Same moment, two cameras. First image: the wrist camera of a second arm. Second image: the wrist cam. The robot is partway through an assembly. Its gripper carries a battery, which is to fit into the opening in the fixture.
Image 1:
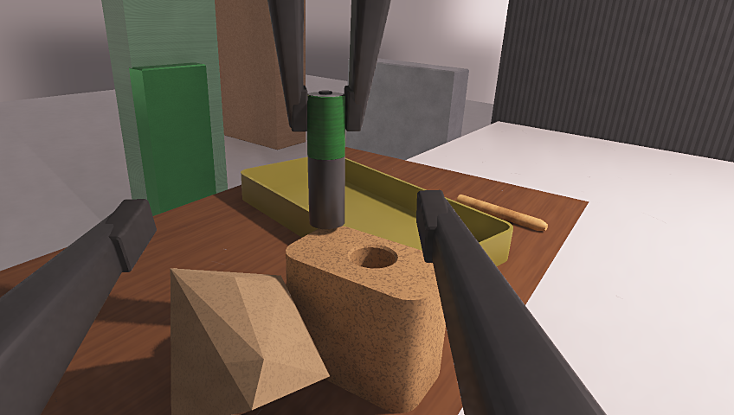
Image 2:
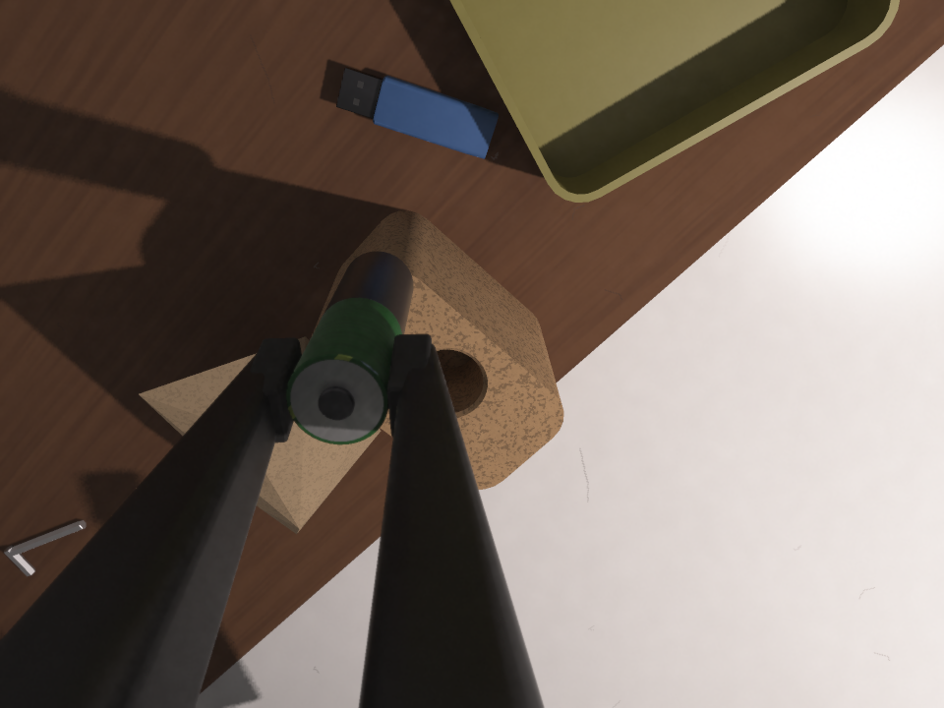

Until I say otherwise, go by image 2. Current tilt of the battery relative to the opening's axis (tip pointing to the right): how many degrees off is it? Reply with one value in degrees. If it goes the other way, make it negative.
+1
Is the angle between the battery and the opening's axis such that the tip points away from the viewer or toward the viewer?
away
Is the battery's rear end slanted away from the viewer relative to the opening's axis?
no
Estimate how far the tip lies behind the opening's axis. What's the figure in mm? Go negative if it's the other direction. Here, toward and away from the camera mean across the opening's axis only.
-29
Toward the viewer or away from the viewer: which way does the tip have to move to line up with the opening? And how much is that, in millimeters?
away, 29 mm
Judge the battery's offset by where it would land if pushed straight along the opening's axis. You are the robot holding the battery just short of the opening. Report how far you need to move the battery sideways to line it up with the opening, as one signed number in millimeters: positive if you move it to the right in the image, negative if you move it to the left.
+21 mm
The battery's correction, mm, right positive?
21 mm
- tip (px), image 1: [327, 222]
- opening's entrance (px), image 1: [372, 255]
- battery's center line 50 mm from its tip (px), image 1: [326, 126]
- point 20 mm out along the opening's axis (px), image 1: [374, 216]
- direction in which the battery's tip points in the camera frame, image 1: [-0.02, 0.94, 0.35]
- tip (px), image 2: [378, 284]
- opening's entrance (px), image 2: [446, 384]
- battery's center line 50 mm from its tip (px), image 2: [349, 365]
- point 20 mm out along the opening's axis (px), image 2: [446, 421]
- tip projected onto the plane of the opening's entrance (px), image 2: [379, 280]
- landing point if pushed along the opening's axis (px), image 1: [327, 227]
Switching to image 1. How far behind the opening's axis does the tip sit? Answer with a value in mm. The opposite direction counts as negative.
+28
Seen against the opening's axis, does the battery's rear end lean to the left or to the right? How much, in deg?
left, 2 degrees
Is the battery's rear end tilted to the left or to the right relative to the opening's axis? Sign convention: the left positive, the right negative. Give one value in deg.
+2
